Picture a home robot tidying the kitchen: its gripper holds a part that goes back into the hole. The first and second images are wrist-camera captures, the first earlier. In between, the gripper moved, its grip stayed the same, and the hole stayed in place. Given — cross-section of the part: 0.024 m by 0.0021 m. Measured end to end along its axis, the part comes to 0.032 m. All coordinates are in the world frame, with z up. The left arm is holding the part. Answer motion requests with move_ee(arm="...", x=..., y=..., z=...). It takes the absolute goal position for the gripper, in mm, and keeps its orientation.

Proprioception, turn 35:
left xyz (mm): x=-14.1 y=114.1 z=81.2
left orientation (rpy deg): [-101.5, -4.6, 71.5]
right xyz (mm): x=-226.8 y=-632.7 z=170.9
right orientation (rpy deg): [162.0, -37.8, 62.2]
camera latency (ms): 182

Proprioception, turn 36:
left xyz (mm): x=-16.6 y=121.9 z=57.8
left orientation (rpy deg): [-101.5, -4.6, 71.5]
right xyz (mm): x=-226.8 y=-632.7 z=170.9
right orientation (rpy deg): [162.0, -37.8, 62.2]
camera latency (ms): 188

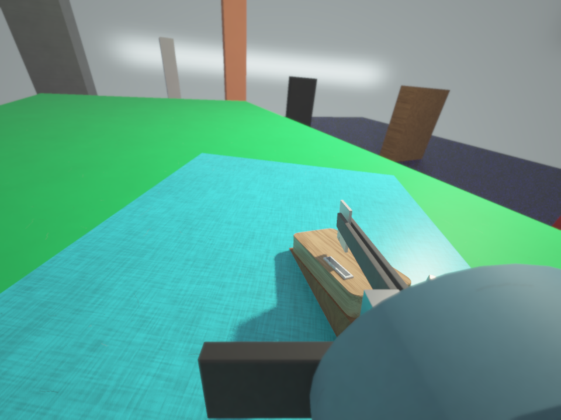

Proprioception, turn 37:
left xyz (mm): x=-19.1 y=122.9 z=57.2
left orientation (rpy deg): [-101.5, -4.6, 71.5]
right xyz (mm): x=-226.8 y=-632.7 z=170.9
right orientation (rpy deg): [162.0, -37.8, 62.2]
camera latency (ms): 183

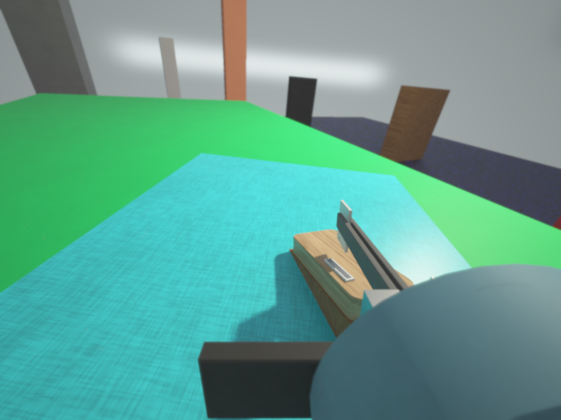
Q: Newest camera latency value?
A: 183 ms
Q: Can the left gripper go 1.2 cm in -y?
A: move_ee(arm="left", x=-19.1, y=110.9, z=57.2)
